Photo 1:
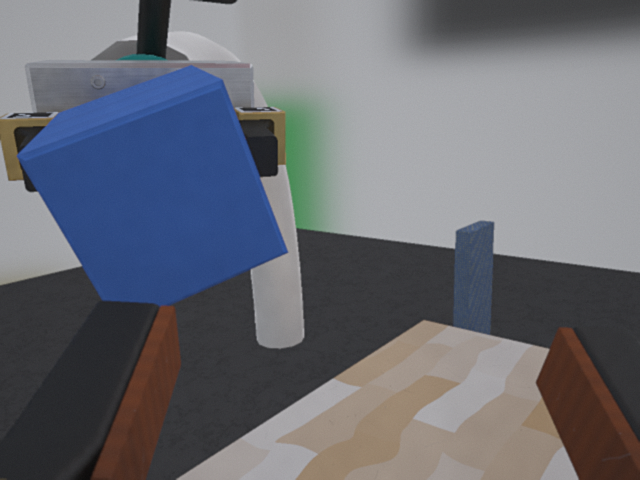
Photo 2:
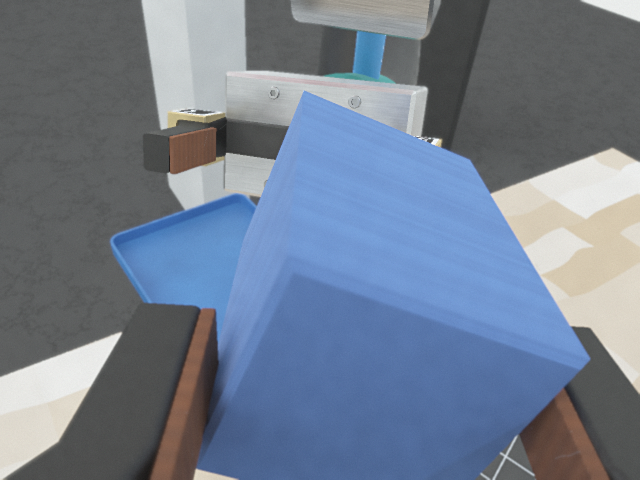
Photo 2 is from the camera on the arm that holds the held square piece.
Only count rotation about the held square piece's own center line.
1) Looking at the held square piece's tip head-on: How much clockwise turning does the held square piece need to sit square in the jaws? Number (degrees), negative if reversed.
19
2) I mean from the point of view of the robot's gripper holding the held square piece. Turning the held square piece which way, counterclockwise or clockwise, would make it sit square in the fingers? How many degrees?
19° counterclockwise
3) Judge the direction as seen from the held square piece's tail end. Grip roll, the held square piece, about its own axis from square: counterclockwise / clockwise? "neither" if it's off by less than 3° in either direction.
Clockwise
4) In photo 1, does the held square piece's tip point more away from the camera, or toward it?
Toward
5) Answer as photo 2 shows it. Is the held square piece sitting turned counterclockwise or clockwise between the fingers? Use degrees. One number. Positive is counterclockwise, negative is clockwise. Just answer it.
-19
